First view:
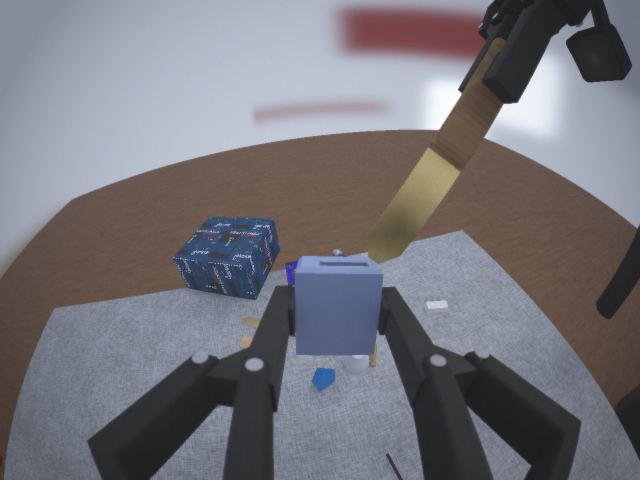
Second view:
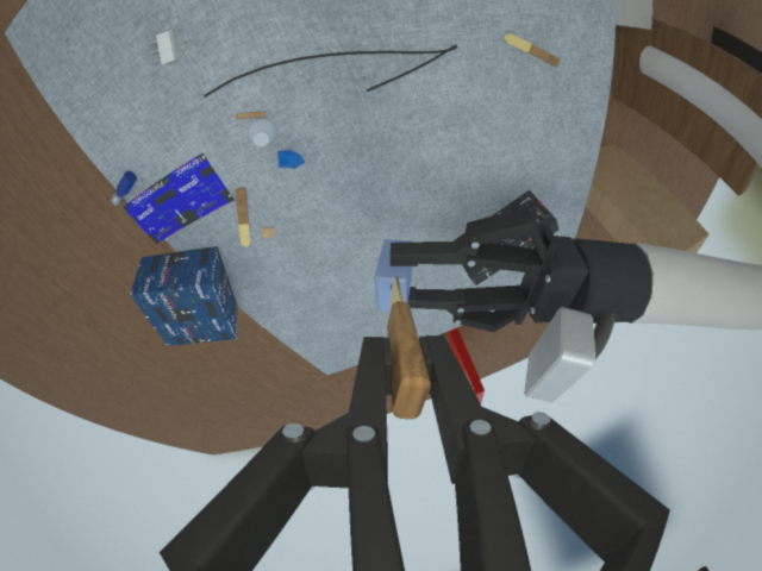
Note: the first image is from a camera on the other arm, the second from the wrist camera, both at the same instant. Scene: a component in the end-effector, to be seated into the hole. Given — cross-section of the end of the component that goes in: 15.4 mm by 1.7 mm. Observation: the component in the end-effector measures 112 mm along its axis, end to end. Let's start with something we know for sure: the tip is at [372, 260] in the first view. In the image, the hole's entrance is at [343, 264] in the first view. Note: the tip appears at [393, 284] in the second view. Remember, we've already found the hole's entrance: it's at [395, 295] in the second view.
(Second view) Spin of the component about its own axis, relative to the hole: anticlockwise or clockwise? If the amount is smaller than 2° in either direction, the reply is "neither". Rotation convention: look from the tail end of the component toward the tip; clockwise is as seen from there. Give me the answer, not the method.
Clockwise
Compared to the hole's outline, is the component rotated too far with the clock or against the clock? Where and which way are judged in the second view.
with
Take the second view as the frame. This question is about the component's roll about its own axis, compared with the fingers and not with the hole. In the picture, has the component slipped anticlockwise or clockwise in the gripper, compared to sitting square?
clockwise
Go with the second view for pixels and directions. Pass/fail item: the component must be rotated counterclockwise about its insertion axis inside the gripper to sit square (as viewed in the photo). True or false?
True
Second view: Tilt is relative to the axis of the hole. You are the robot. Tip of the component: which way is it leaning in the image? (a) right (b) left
b
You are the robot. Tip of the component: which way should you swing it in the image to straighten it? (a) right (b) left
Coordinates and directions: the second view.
a
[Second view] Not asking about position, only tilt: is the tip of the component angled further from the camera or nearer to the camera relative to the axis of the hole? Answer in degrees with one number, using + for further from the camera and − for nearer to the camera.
+32
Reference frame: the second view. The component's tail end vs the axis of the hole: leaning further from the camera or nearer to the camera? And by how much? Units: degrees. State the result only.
Nearer, 32°
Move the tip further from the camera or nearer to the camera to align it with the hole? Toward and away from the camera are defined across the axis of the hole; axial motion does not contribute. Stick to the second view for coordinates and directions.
Further
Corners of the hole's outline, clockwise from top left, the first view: [319, 261], [366, 262], [369, 266], [319, 265]
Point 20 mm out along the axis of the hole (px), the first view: [346, 213]
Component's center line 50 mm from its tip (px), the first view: [446, 157]
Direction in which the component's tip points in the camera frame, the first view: [-0.52, 0.78, 0.34]
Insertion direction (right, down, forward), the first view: [-0.02, 0.98, 0.18]
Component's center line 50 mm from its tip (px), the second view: [398, 317]
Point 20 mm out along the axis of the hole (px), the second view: [390, 320]
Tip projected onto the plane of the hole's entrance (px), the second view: [393, 283]
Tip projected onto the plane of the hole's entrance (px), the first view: [372, 263]
